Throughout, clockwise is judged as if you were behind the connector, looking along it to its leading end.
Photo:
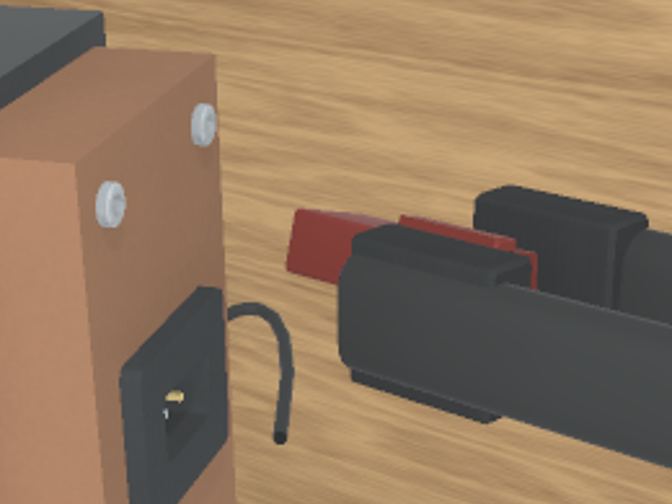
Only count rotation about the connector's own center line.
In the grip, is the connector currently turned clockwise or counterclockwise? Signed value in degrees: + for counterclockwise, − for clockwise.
-15
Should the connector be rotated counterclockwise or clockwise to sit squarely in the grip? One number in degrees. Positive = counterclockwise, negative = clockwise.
15
